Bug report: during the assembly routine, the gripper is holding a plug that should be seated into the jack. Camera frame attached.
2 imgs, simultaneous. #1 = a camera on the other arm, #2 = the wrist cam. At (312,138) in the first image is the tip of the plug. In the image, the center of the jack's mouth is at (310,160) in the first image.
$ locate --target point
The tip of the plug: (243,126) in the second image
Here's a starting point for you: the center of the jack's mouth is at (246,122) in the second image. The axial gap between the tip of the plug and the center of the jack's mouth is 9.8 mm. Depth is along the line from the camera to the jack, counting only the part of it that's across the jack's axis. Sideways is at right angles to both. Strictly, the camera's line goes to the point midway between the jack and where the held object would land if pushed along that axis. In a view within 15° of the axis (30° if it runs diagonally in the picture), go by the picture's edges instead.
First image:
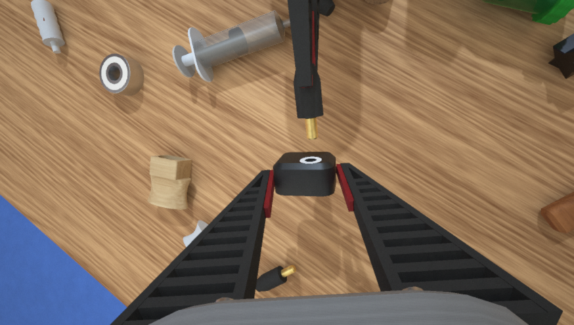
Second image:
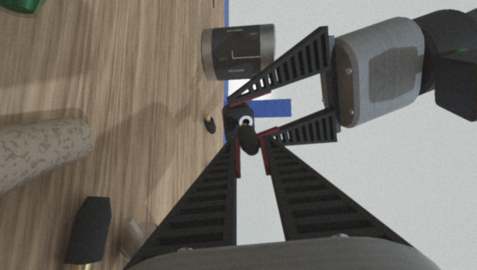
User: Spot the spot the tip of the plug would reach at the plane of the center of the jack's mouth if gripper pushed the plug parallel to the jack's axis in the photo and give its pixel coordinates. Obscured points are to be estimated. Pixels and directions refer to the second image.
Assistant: (241,121)

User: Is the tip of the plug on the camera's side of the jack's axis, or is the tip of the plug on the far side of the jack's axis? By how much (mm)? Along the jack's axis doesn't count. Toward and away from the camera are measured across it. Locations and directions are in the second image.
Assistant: 2.0 mm to the camera's side

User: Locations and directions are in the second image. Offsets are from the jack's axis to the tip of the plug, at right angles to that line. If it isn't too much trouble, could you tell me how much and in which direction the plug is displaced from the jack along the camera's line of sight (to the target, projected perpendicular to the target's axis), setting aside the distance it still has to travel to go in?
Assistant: 2.0 mm toward the camera

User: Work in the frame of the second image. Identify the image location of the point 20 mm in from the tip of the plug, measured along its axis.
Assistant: (248,138)

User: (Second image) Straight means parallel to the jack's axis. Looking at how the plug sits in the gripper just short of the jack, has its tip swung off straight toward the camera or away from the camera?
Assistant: Its tip has swung 3° toward the camera.

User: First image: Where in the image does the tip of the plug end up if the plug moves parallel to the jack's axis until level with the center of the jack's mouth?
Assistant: (313,158)

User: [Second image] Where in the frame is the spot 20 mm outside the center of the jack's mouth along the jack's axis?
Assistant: (250,132)

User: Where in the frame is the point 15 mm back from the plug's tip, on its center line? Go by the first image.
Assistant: (309,107)

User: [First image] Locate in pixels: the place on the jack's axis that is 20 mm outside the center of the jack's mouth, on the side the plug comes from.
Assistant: (308,119)

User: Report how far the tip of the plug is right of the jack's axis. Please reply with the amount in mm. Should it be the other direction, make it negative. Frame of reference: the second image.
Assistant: -2.8

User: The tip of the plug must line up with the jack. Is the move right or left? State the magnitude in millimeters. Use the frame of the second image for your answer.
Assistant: 2.8 mm right

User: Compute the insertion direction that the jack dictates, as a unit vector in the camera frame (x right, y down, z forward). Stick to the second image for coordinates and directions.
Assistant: [-0.13, -0.41, 0.90]

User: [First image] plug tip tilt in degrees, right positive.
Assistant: 3
